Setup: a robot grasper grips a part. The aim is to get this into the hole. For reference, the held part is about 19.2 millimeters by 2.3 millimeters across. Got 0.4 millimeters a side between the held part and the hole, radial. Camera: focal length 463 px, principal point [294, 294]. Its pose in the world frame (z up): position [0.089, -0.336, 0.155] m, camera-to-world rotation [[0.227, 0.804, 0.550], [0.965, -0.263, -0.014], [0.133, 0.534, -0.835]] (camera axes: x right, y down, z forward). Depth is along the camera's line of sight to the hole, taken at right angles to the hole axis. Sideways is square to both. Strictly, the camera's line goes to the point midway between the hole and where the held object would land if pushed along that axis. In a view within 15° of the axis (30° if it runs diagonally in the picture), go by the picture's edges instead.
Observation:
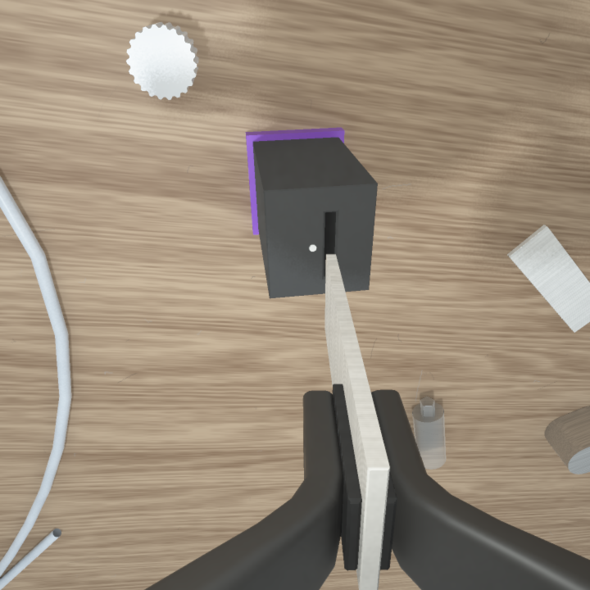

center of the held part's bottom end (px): [330, 292]
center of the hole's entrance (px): [330, 246]
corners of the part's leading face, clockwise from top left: [325, 254], [335, 254], [333, 327], [324, 327]
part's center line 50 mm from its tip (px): [355, 434]
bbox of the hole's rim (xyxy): [324, 212, 336, 277]
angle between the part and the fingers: 0°
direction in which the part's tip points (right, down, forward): [0.00, -0.41, 0.91]
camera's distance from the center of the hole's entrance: 13.0 cm
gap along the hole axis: 21.7 mm
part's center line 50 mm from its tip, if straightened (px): [395, 467]
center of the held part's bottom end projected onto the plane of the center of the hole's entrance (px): [314, 251]
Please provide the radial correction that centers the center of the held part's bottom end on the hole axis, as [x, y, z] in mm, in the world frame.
[-0.1, 4.4, 0.0]
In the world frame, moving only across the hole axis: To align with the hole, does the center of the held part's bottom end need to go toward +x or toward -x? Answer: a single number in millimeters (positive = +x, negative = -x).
-0.1
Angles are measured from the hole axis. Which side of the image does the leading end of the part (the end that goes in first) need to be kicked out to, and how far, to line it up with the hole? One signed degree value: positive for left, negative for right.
4°
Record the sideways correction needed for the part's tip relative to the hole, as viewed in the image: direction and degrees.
Left, 4°
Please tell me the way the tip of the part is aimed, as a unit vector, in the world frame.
[0.17, 0.09, -0.98]
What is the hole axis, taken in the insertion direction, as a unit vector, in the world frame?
[0.00, 0.00, -1.00]
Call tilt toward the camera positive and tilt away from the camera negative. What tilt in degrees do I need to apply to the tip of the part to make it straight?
+11°
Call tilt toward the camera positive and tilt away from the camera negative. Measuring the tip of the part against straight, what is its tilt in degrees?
-11°
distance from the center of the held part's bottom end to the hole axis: 4.4 mm
